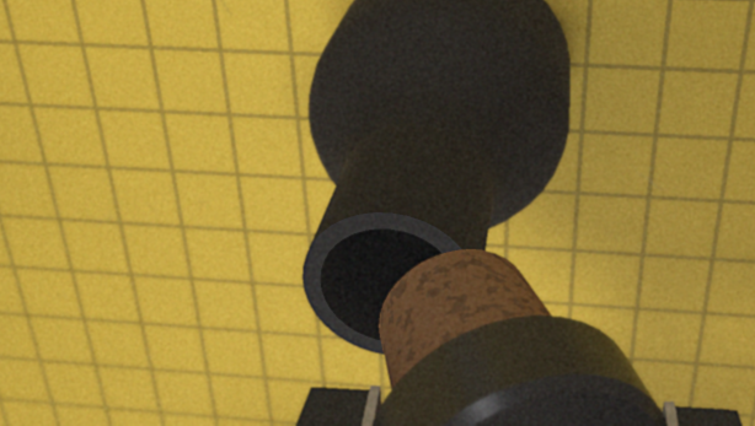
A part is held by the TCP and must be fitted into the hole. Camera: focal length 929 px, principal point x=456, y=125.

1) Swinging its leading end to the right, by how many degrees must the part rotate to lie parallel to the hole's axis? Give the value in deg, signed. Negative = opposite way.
22

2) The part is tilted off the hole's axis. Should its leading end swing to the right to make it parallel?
Yes

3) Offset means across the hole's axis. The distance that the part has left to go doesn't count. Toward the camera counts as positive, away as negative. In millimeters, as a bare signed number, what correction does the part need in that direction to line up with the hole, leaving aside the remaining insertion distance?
-17.2

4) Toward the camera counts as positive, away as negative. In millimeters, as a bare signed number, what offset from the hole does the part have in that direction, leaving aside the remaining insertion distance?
17.2

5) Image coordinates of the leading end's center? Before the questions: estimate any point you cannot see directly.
x=455, y=313

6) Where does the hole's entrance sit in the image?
x=389, y=287

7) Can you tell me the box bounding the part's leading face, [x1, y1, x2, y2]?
[379, 249, 528, 373]

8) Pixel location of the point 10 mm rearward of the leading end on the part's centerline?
x=482, y=375

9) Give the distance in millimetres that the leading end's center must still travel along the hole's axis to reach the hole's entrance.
22.7 mm

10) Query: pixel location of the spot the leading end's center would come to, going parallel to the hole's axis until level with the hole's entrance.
x=474, y=203
